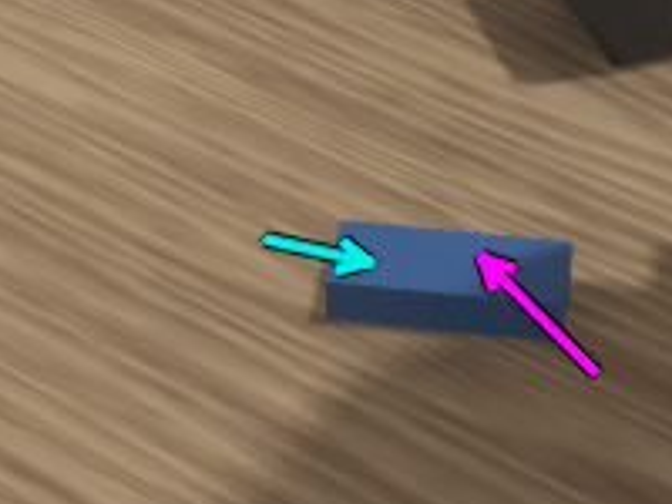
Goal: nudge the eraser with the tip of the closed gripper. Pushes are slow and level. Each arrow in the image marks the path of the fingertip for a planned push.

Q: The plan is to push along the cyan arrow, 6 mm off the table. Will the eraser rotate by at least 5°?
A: No.
